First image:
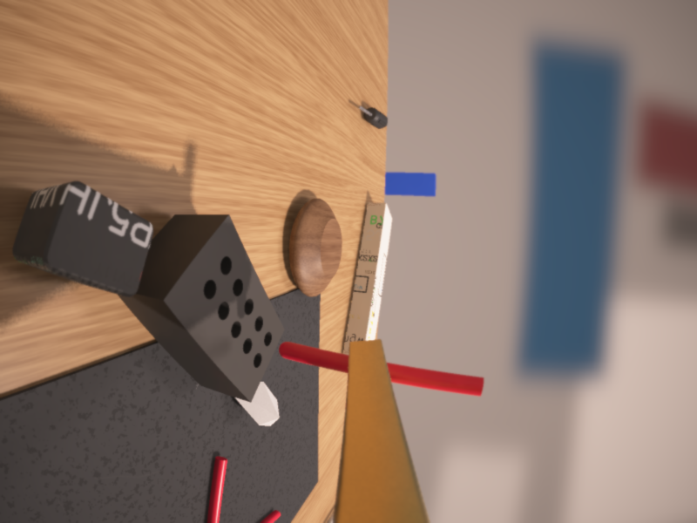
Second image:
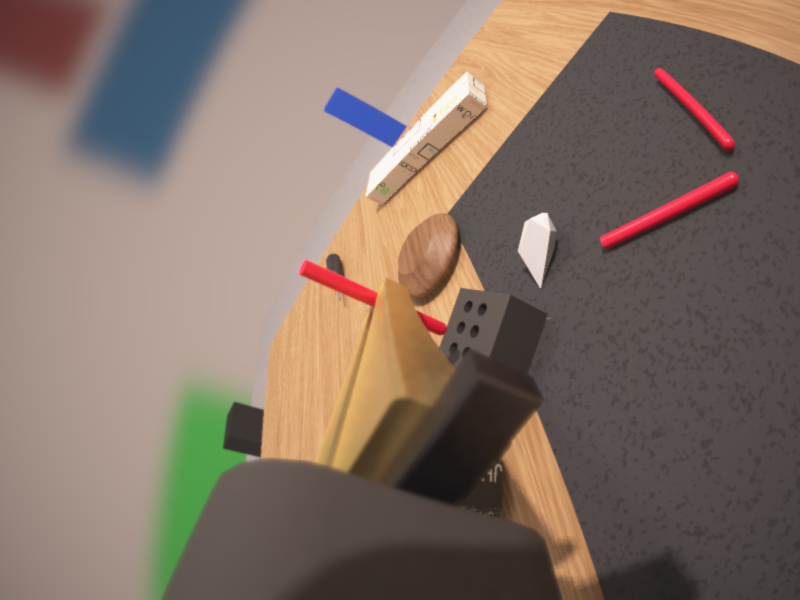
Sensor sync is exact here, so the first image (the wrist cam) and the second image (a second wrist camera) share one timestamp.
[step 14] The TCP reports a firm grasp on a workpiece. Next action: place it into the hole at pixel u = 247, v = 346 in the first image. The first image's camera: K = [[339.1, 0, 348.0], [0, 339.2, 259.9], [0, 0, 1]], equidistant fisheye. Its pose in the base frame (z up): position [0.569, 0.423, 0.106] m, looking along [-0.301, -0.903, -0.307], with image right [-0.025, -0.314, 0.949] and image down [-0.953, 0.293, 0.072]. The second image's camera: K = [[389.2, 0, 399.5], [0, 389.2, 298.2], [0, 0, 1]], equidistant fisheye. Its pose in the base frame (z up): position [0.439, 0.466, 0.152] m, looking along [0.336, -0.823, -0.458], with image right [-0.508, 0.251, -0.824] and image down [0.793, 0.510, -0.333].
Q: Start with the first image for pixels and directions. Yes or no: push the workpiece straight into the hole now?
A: No. Swing the workpiece's tail end 2° toward the top of the picture, pivoting on its tip. Shift the workpiece 1.9 mm toward the bottom of the picture and 4.5 mm away from the viewer. Then guide it straight in.
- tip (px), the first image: [279, 348]
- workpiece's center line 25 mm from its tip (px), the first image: [342, 362]
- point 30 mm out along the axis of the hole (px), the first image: [314, 360]
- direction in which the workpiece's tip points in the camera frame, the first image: [-0.95, -0.12, 0.29]
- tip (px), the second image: [445, 330]
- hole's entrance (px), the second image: [474, 331]
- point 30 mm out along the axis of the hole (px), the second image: [426, 312]
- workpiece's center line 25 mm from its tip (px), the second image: [402, 312]
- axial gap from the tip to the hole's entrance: 17.3 mm
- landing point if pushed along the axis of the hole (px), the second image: [471, 340]
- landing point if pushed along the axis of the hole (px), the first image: [242, 340]
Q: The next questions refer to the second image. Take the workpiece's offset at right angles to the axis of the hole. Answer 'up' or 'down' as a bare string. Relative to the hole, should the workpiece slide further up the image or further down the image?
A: up
